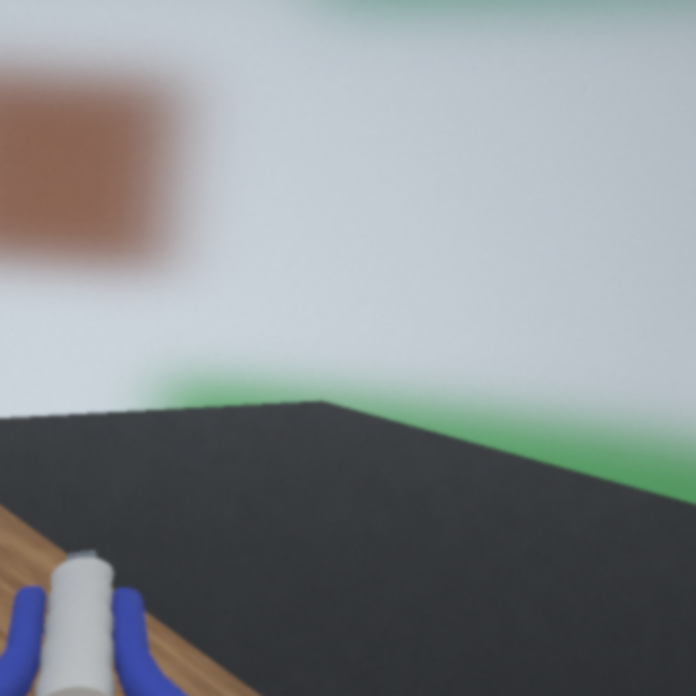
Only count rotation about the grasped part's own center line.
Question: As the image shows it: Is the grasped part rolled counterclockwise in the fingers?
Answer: Yes

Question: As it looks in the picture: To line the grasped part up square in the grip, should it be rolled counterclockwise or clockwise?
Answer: Clockwise

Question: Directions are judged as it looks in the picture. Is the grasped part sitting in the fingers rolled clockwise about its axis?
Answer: No

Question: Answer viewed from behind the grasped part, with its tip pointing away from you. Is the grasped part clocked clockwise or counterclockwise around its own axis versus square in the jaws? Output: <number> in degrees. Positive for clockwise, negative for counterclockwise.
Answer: -11.7
